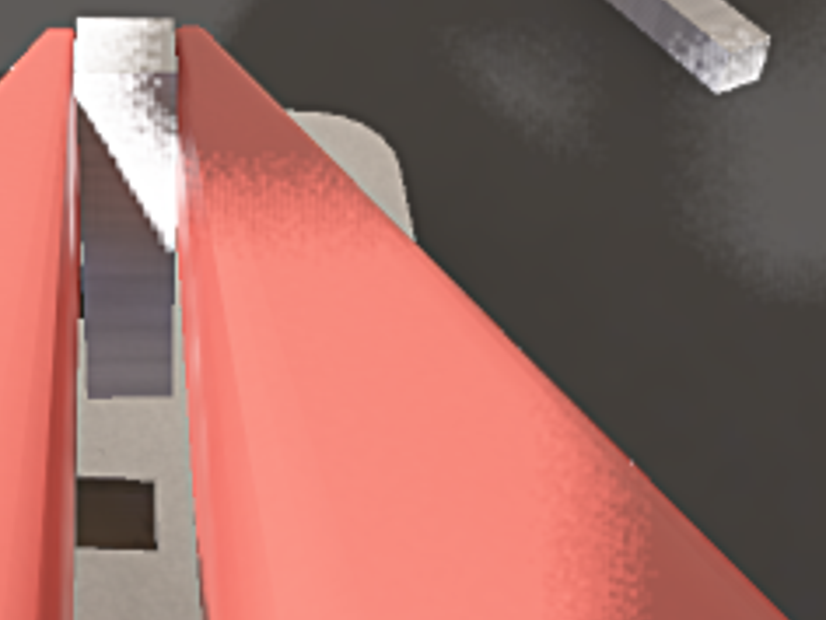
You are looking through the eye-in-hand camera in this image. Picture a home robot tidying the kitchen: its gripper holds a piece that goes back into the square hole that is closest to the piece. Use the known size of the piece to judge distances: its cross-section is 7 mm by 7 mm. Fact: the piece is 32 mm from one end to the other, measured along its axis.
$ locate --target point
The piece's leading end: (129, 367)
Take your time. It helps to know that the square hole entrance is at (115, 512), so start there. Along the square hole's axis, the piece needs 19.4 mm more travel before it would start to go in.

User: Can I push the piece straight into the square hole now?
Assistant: No. Tilt the piece's rear end 6° right and 5° toward the camera, pivoting on its tip. Move the piece 1 mm toward the camera. Then push it straight in.
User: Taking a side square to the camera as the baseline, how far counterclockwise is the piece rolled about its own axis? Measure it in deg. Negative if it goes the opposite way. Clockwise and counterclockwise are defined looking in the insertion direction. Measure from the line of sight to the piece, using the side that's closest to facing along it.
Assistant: 0
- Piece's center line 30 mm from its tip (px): (125, 68)
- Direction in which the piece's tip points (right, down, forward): [0.01, 0.80, 0.59]
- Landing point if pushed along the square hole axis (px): (111, 501)
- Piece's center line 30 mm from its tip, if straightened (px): (164, 94)
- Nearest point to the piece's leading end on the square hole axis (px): (133, 378)
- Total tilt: 8°
